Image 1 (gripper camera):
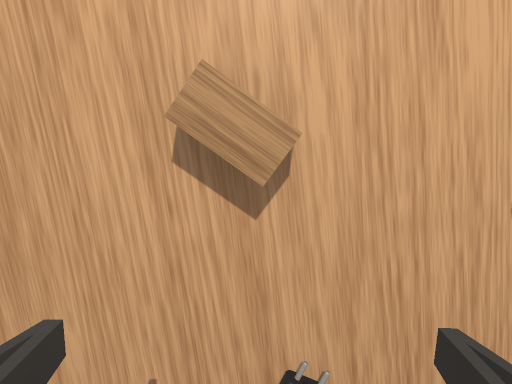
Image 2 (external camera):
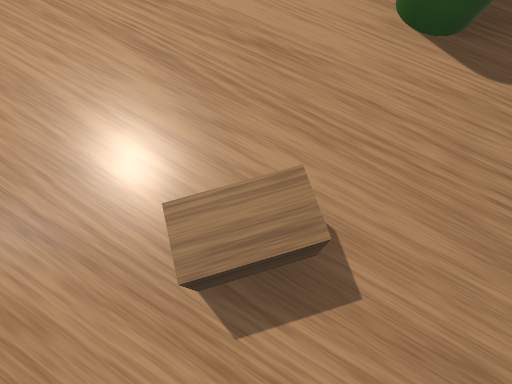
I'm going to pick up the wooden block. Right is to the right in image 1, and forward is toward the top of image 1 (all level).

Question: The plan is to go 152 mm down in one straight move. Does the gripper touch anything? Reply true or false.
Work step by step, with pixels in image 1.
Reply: Path of the gripper's tip: (250, 341) to (253, 204)
Height above the table: 190 mm to 37 mm
Nothing is in the way.
Answer: false
